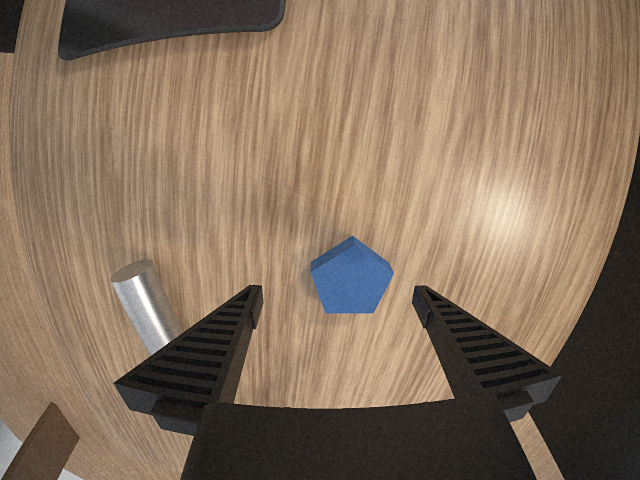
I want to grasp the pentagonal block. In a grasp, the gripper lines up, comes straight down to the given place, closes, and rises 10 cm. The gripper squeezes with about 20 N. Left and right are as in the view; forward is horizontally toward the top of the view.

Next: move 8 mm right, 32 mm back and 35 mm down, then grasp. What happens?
It's held firmly, and lifts cleanly.

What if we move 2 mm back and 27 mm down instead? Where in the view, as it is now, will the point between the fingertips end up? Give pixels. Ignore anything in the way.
(336, 271)

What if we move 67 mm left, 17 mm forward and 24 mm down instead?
(212, 242)

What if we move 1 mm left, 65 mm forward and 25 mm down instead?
(335, 147)

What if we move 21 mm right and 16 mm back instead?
(380, 321)
